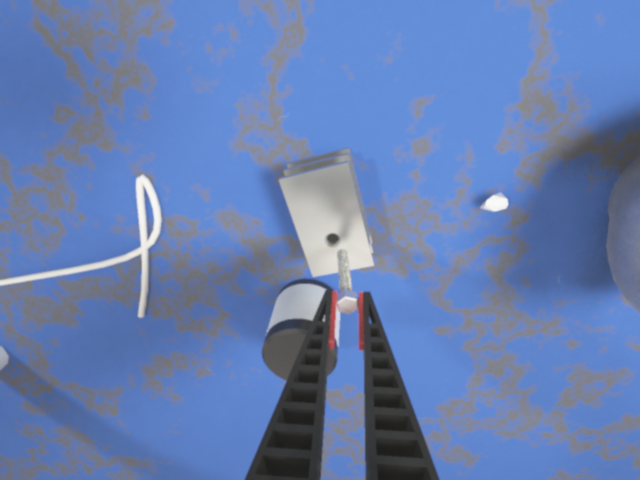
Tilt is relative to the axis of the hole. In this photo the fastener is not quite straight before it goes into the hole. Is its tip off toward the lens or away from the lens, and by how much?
Toward the lens, 1.7°
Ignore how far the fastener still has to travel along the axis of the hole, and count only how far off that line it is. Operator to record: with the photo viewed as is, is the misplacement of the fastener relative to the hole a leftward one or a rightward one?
Rightward
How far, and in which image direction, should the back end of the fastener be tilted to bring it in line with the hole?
5.5° to the left
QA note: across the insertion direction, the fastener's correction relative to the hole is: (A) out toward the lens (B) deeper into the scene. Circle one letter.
A
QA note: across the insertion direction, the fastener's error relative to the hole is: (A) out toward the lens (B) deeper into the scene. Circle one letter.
B
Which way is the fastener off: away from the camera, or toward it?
away
